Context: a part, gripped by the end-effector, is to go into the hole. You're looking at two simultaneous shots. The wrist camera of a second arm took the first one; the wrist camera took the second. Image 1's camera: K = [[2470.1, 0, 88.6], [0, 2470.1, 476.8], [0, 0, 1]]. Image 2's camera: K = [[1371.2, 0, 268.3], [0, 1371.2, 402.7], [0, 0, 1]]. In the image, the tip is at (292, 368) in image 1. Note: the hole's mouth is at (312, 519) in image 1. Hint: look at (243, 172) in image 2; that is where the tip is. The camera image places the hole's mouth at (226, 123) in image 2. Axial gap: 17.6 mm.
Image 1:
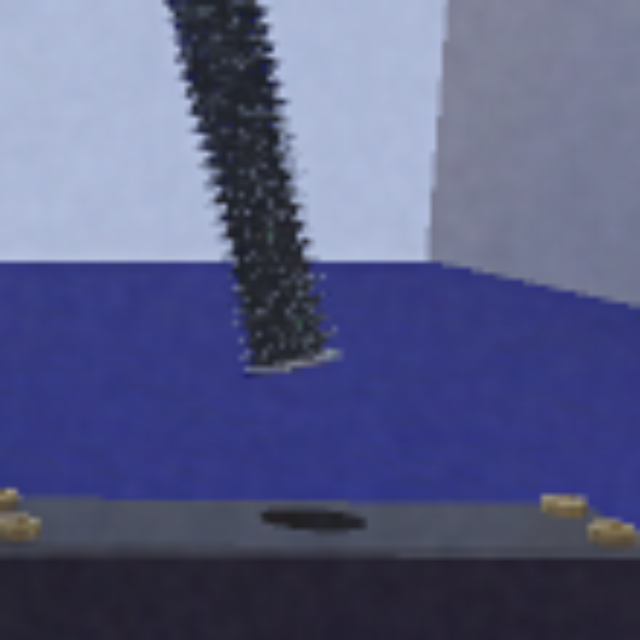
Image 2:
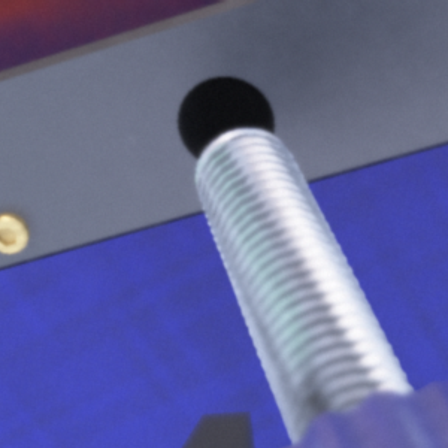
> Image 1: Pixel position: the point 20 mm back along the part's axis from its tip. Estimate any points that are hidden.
(256, 197)
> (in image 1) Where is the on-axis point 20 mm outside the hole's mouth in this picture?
(324, 349)
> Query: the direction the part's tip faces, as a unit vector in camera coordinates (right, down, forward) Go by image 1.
[0.21, 0.98, 0.06]
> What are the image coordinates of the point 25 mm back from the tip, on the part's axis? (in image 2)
(293, 284)
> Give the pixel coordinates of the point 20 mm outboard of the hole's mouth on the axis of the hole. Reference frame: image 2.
(211, 184)
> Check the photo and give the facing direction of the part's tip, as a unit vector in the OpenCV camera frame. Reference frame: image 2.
[-0.22, -0.59, 0.77]
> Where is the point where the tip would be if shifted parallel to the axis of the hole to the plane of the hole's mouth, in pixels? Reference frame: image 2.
(253, 119)
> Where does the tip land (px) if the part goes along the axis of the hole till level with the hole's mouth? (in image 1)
(282, 518)
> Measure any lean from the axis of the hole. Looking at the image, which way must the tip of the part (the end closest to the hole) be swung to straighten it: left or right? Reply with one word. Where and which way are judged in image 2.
right
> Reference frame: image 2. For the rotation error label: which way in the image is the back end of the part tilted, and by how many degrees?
Right, 17°
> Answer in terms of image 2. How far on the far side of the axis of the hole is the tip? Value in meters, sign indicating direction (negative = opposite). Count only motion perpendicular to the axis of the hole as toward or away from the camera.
-0.0014
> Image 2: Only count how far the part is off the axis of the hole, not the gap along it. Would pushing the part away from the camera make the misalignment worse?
No
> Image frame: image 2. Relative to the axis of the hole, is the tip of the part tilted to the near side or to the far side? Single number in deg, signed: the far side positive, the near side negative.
-2
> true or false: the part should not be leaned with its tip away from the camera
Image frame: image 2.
false
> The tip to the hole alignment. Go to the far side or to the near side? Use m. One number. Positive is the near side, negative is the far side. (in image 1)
-0.0005
